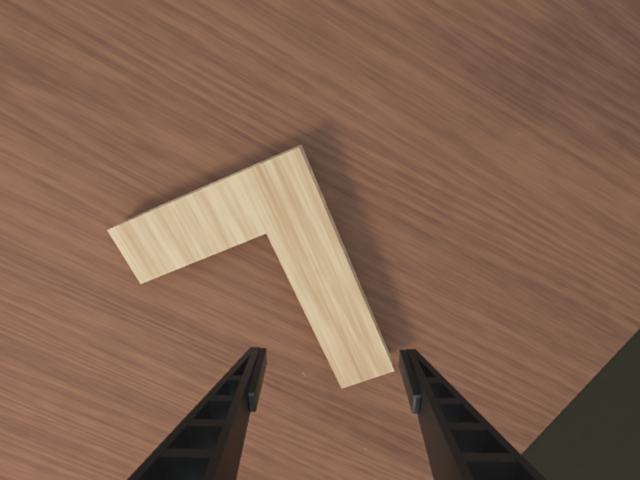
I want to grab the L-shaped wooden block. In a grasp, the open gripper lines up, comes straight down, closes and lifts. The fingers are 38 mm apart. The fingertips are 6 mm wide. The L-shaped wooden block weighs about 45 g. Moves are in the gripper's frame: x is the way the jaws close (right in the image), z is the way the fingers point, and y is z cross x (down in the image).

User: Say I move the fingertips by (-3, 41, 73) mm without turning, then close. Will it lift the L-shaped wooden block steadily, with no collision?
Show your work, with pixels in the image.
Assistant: Open fingertips: (284, 337) and (360, 338)
Their height above the table: 8 mm
Way in: a finger hits the L-shaped wooden block at (361, 349).
Answer: No
